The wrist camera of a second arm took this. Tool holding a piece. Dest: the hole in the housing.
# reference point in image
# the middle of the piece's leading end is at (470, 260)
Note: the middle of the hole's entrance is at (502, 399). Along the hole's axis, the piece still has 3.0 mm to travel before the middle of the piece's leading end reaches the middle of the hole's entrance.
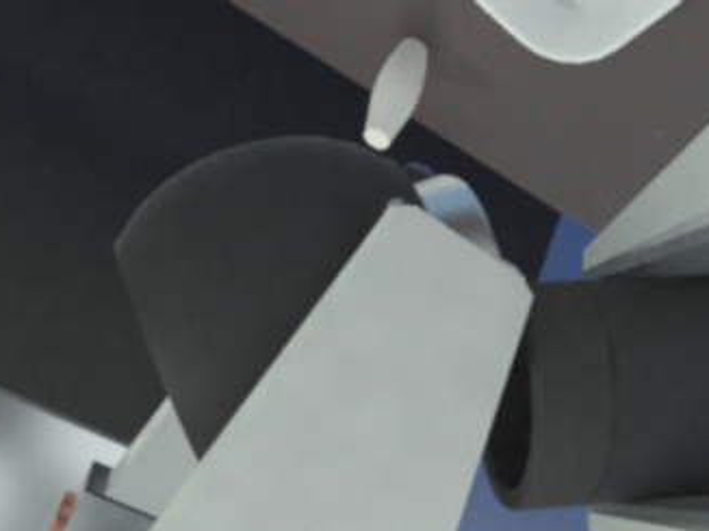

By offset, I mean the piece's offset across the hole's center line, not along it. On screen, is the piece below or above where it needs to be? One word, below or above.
above
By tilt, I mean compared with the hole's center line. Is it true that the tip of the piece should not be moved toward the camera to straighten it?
No
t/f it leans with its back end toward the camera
true
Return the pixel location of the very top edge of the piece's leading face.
(447, 179)
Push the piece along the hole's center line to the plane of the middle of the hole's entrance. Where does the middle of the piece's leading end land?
(492, 260)
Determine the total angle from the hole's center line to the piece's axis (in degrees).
16°
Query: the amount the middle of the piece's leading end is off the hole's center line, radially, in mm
18.0 mm
